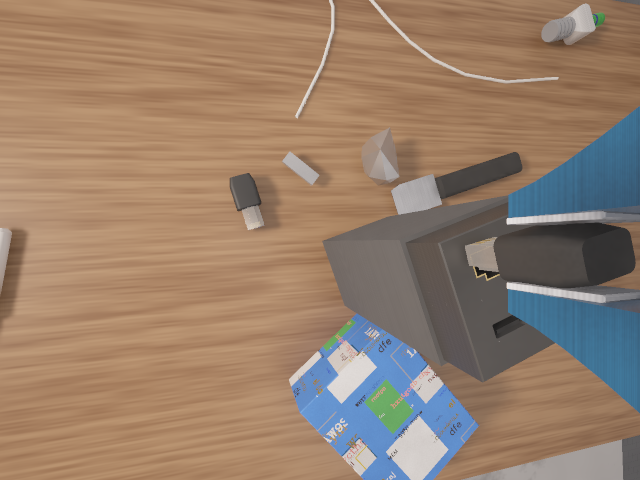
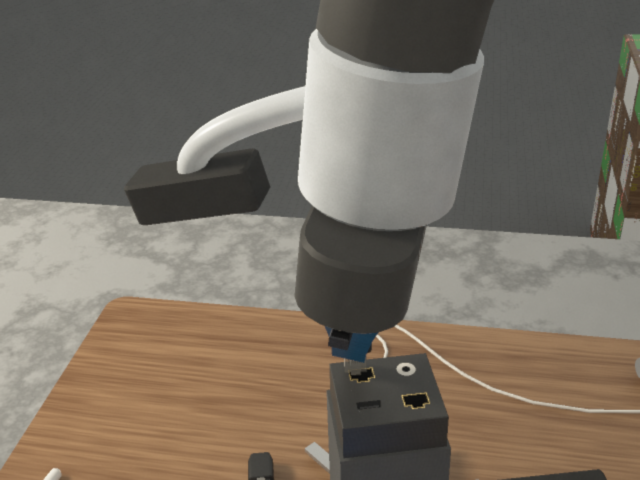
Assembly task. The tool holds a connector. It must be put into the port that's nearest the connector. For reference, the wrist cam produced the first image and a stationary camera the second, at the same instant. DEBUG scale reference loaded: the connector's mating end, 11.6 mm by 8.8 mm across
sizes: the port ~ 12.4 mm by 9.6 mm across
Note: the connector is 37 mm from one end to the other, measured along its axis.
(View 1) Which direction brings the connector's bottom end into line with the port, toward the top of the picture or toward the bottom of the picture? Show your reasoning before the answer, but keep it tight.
Tip at (481, 251), port at (489, 259)
Gap along the axis ≈ 1.1 mm
Pushed straight in, it lands at (478, 251)
Its miss has a component of 7.7 px toward the top of the picture
Scale that way ≈ 3.04 px/mm
Offset = 7.7 / 3.04 = 2.5 mm
Answer: Down
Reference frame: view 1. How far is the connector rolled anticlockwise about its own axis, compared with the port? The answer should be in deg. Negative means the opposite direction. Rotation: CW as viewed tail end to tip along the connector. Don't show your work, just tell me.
-6
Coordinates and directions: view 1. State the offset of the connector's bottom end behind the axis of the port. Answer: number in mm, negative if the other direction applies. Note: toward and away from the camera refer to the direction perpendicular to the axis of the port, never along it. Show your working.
View 1: tip at (481, 251), port at (489, 259)
View 2: tip at (355, 368), port at (361, 373)
Let g be the gap along the axis, d the offset away from view 1's camera, and s the offset downward in view 1
s ≈ -2.5 mm
In view 1 it looks -2.4 mm out along the axis: 0.66 g + 0.75 d + 0.01 s = -2.4
In view 2 it looks 3.1 mm out along the axis: 0.74 g - 0.16 d - 0.66 s = 3.1
Solving: g = 1.1 mm, d = -4.1 mm
Answer: -4.1
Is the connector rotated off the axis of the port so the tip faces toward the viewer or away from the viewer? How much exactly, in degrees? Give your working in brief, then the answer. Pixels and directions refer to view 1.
If it were straight, the connector would be seen about 40° from end-on
It's seen about 40° from end-on
Its tail end leans 40 - 40 = 0°
Answer: 0°
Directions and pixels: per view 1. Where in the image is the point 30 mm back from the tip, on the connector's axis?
(574, 254)
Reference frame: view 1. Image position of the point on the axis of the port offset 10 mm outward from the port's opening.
(514, 261)
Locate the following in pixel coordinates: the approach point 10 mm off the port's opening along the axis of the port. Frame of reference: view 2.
(361, 359)
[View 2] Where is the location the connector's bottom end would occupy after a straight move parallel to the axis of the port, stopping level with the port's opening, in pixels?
(355, 369)
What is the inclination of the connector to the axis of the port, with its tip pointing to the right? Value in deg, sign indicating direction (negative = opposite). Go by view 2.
0
